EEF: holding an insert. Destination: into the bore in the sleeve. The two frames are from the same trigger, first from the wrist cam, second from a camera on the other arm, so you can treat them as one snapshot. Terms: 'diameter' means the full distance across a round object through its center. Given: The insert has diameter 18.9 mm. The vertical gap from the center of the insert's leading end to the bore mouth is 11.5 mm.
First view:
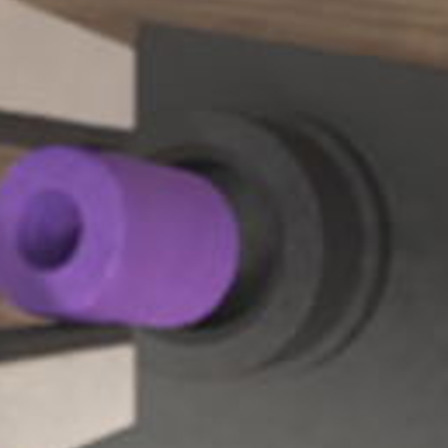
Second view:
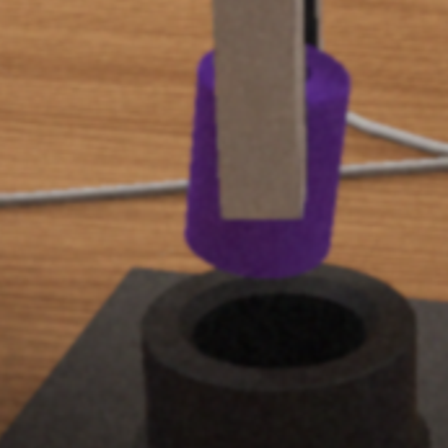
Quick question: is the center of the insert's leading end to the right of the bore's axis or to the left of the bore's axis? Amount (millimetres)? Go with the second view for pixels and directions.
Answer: 2 mm left
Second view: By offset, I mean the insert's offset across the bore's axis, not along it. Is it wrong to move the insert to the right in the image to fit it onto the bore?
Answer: No
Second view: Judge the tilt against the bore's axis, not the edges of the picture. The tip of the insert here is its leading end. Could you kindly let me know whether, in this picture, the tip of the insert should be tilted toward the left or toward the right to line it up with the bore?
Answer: The tip should be tilted toward the right.
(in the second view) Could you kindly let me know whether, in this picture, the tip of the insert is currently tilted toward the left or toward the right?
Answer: The tip is tilted toward the left.
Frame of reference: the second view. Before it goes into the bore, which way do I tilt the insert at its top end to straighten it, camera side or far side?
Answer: Far side
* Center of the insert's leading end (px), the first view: (169, 248)
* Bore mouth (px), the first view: (190, 244)
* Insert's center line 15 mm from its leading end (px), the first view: (97, 238)
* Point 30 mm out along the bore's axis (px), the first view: (76, 246)
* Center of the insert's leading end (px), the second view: (257, 238)
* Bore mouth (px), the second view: (278, 319)
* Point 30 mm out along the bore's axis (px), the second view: (273, 105)
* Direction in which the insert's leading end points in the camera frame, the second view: [-0.10, 0.81, 0.58]
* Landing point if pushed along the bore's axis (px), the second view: (259, 317)
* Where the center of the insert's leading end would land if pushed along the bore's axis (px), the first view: (207, 247)
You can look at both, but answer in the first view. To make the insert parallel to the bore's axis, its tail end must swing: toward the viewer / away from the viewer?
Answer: Toward
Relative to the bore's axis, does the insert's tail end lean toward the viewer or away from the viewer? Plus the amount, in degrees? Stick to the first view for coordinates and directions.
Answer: 7° away
